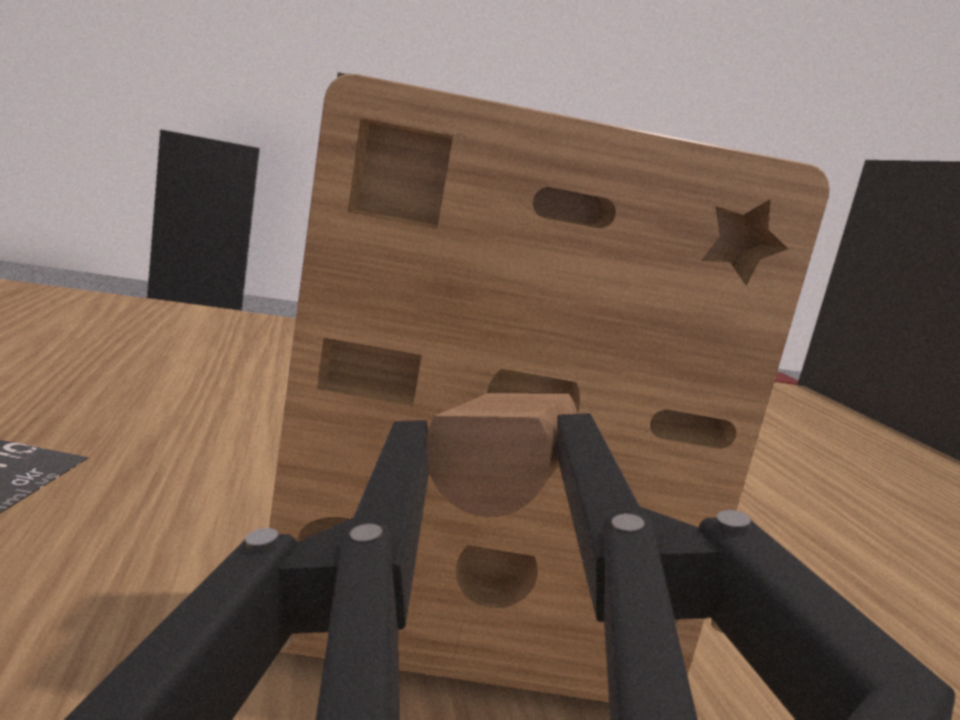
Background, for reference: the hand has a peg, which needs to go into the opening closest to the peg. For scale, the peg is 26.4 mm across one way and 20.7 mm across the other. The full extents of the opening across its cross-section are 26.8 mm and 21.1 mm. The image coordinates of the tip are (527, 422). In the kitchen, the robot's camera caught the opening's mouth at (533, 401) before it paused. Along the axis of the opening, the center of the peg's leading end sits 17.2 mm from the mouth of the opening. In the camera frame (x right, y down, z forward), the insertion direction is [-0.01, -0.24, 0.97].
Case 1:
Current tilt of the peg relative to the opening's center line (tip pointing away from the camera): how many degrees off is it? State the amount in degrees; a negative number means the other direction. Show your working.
Tip at (527, 422)
30 mm back along its center line: (501, 442)
If it were straight, that would be at (538, 466)
The difference has a component of 29.8 px nearer to the camera
At about 4.25 px/mm, that's 29.8 / 4.25 = 7.0 mm
Its back end leans asin(7.0 / 30) = 13° that way, so its tip points further from the camera
Answer: 13

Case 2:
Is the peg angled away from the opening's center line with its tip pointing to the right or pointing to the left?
right

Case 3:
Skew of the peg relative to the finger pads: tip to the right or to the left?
right

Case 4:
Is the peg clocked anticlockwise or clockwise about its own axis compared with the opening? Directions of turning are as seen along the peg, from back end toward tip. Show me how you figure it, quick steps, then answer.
Across its tip, its midline runs from (527, 382) to (528, 461)
Matched to the opening, that would run from (536, 384) to (519, 460)
So it's rolled about 13° anticlockwise
Answer: anticlockwise
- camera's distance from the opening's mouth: 20.6 cm
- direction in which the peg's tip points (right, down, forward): [0.26, -0.06, 0.96]
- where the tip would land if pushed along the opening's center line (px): (523, 402)
